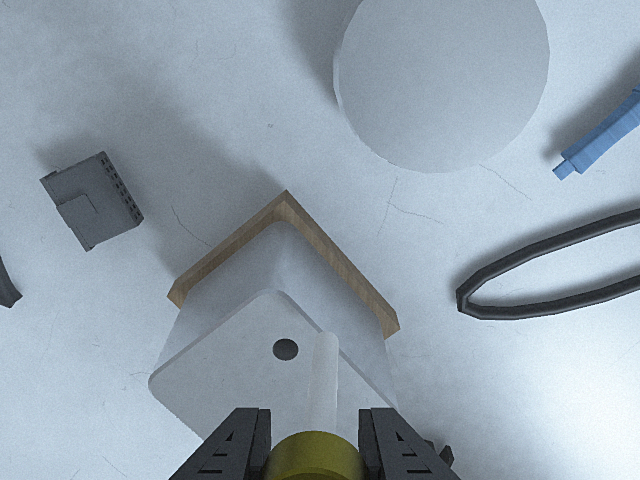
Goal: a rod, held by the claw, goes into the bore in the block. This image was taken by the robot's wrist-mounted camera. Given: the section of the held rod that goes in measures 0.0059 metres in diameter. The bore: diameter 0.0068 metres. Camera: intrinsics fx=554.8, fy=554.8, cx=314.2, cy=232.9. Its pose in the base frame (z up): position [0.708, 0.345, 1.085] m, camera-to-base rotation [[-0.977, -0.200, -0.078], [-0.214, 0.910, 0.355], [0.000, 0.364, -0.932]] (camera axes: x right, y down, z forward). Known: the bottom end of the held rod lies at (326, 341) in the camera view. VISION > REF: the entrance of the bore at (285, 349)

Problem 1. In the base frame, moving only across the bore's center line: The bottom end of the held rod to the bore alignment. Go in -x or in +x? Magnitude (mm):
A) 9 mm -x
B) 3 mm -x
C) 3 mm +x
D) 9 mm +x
D
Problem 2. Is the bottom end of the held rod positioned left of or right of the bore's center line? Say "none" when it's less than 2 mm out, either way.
Right
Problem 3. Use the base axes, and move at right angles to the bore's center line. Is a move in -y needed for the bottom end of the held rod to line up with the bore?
No
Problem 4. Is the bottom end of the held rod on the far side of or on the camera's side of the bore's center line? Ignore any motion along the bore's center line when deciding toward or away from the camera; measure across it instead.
Camera's side
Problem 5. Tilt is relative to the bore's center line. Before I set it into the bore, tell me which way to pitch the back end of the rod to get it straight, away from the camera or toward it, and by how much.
Away from the camera by 9°
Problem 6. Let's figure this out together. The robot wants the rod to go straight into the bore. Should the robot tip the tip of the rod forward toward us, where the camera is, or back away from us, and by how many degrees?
Forward toward us, 9 degrees.
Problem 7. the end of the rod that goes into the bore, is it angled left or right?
right
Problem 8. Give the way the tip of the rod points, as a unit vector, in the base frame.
[-0.09, 0.14, -0.99]
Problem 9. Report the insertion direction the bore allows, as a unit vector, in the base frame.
[0.00, 0.00, -1.00]
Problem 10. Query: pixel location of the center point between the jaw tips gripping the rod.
(314, 426)
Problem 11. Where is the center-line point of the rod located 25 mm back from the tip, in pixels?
(322, 392)
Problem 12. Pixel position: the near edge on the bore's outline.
(285, 338)
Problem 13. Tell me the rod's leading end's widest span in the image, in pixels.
24
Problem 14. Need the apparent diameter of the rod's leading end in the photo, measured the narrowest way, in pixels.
22
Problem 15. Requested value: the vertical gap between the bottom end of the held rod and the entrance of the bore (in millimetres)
6
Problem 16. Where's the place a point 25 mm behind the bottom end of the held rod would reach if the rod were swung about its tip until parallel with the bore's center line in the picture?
(328, 409)
